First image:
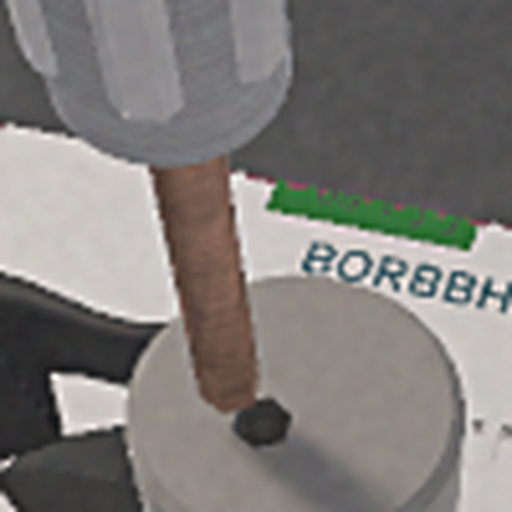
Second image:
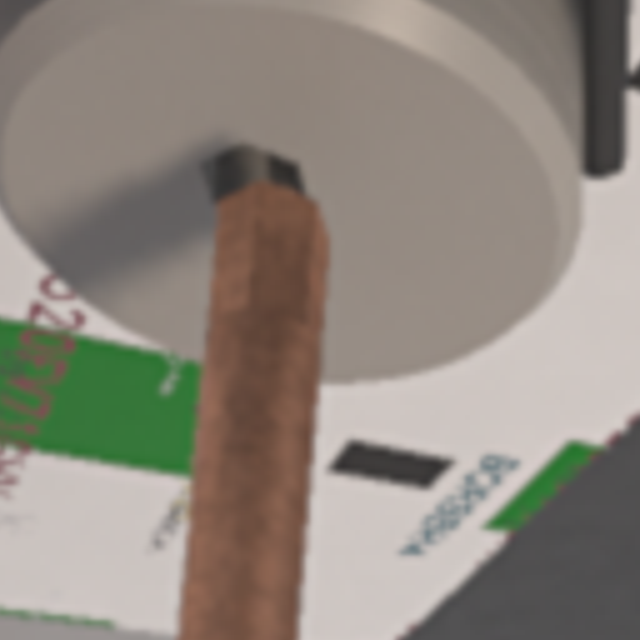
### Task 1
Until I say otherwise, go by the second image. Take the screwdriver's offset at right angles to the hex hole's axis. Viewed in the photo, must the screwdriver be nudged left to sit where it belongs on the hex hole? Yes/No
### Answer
Yes
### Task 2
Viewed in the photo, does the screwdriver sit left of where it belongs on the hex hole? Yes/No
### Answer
No
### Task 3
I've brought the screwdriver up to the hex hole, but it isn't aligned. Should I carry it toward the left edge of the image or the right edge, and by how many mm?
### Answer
The left edge, 1.6 mm
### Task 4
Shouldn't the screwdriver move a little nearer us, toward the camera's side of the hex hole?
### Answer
No
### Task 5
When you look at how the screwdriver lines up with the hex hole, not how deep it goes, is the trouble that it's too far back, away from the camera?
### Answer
No
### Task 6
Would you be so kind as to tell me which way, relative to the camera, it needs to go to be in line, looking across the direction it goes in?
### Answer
Away from the camera
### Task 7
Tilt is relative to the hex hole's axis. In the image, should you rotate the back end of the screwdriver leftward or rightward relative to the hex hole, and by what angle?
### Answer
Rightward, 3°
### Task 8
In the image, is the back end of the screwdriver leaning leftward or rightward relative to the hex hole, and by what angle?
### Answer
Leftward, 3°
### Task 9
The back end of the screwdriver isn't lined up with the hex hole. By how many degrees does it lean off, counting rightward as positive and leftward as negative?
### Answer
-3°
